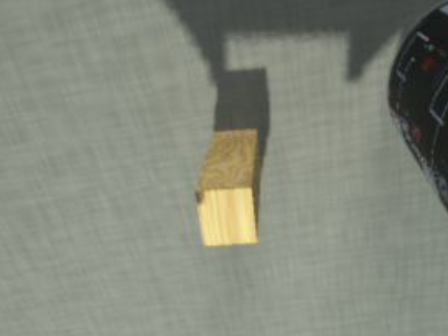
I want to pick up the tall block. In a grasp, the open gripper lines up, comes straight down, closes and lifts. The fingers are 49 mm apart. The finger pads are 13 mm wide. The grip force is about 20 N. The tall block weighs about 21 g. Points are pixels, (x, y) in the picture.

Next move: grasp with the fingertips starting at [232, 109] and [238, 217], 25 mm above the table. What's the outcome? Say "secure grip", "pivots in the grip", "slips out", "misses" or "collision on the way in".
secure grip
